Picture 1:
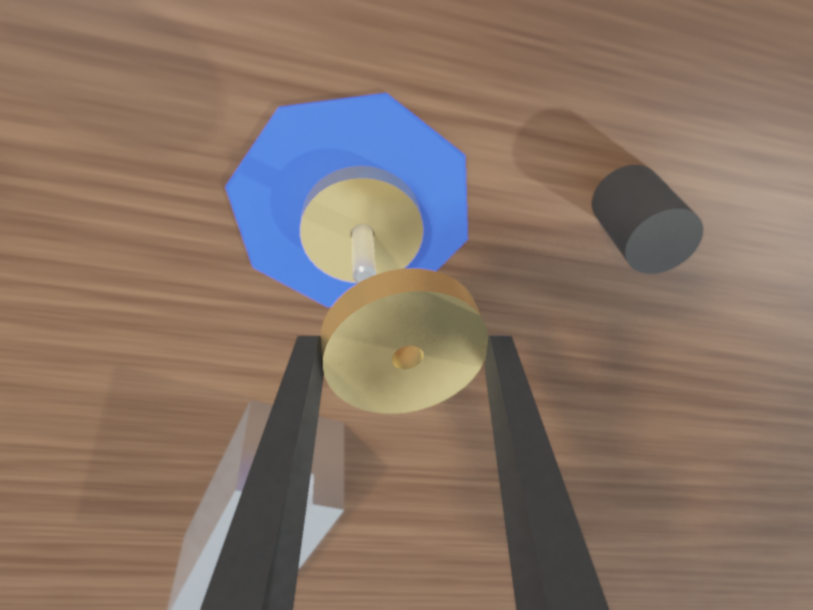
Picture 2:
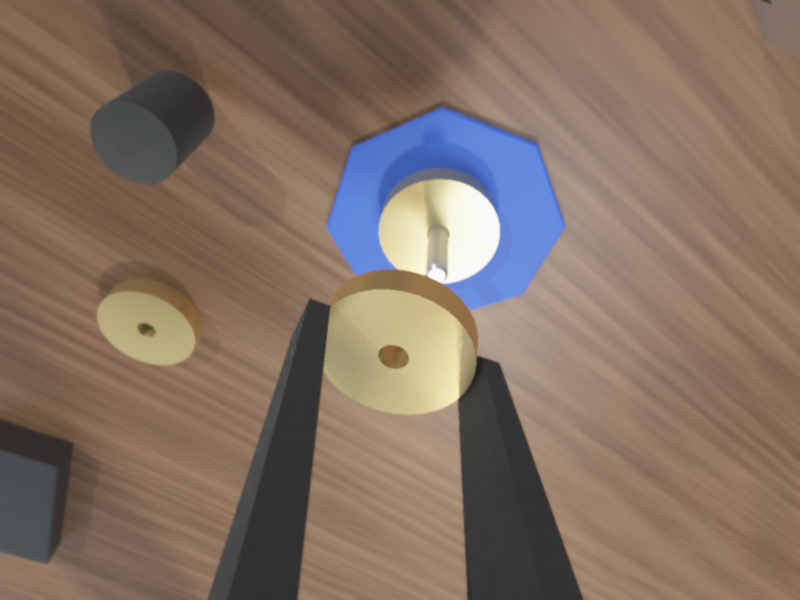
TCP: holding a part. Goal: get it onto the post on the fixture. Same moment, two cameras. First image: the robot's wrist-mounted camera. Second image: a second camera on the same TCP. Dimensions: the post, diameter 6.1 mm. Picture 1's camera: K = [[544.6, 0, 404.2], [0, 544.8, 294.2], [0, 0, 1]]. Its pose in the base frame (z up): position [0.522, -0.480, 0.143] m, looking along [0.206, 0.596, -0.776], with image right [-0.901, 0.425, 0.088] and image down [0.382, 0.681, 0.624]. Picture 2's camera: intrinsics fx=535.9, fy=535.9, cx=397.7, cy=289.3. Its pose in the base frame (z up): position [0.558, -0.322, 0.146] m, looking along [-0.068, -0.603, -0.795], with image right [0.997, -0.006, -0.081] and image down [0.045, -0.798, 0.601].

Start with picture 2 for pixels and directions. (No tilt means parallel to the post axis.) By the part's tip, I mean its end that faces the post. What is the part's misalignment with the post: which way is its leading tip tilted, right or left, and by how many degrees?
Right, 5 degrees

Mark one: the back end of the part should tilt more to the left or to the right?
right

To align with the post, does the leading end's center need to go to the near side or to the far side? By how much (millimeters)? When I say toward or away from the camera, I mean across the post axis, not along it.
0 mm
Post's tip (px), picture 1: (364, 277)
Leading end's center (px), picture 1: (400, 332)
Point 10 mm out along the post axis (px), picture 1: (365, 302)
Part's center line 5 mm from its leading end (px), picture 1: (405, 348)
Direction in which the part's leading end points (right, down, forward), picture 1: [-0.19, -0.61, 0.77]
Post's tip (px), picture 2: (436, 275)
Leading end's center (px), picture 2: (399, 334)
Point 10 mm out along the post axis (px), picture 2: (435, 299)
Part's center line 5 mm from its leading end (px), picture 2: (395, 348)
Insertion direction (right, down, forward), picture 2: [0.08, -0.60, 0.79]
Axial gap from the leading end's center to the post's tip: 24 mm
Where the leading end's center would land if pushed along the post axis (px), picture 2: (407, 272)
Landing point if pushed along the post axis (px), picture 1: (392, 268)
